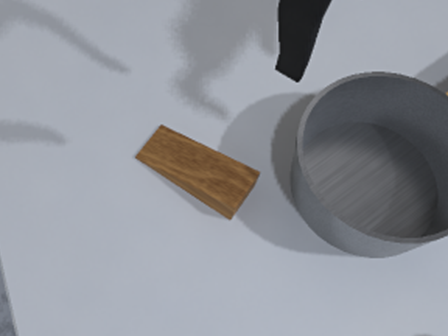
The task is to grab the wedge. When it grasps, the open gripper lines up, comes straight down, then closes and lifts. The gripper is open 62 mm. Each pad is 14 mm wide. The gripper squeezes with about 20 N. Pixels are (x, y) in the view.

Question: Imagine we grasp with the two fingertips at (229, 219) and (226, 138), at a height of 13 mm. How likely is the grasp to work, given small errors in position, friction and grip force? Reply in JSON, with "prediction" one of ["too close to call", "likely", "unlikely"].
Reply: {"prediction": "too close to call"}
